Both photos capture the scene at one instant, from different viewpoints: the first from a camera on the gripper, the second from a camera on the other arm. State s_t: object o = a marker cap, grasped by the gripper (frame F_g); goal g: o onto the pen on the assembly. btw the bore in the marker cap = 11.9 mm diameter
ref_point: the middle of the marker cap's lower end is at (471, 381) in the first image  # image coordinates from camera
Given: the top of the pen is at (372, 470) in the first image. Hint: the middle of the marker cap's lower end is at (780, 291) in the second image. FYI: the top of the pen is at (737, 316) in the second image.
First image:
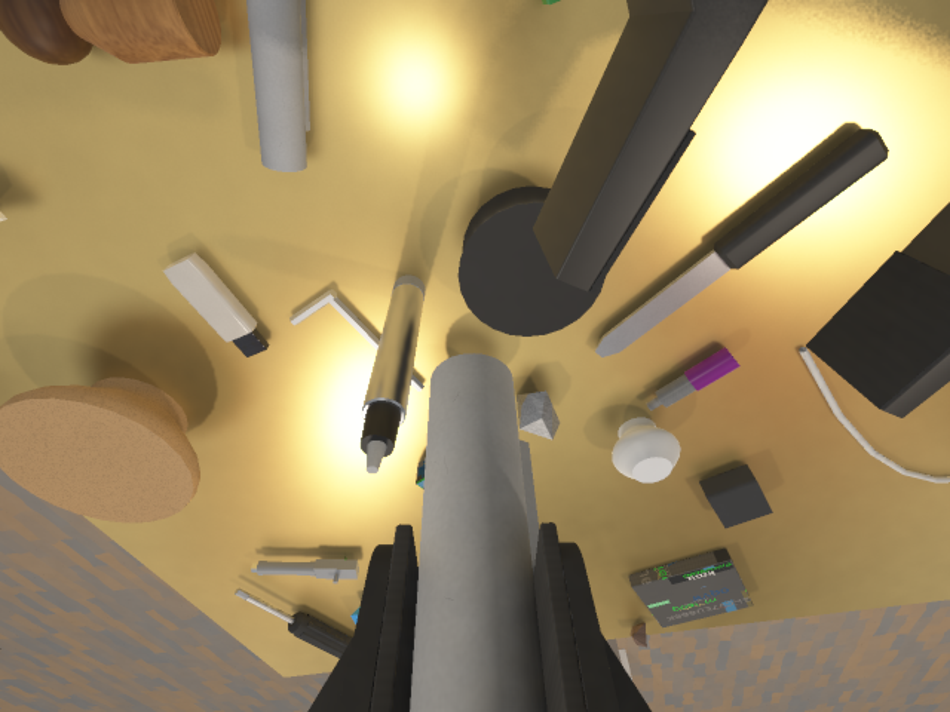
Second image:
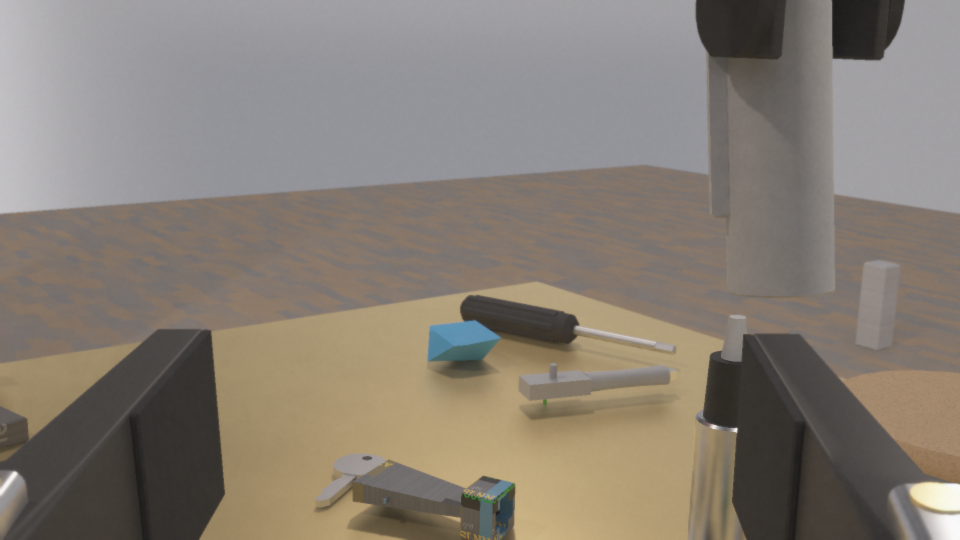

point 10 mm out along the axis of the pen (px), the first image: (365, 500)
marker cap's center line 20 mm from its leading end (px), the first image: (473, 474)
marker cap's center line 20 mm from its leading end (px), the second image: (778, 158)
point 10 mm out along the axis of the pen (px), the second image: (741, 269)
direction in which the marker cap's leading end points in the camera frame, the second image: [0.04, 1.00, 0.09]
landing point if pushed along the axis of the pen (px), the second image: (770, 409)
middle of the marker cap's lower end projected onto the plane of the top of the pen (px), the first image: (471, 326)
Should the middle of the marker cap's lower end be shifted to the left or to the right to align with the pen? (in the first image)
left
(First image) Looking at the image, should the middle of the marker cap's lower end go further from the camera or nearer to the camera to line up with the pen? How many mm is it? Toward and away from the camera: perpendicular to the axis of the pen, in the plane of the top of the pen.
52 mm further
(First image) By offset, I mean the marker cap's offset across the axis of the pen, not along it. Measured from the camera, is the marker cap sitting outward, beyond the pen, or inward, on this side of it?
Inward
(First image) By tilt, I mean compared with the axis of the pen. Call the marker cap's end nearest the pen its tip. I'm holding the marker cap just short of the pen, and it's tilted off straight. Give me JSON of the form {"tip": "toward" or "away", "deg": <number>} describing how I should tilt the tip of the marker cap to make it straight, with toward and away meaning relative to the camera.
{"tip": "away", "deg": 8}
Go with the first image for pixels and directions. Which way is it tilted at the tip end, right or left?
left
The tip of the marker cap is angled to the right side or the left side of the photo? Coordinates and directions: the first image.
It is angled to the left side.
